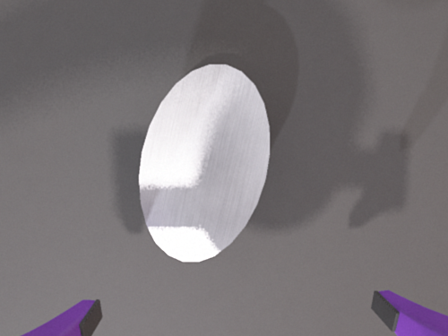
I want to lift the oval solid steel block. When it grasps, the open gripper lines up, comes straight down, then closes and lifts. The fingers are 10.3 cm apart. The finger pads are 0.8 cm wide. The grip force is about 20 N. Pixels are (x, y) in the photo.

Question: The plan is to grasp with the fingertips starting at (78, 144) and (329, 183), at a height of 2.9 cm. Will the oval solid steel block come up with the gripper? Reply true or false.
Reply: true
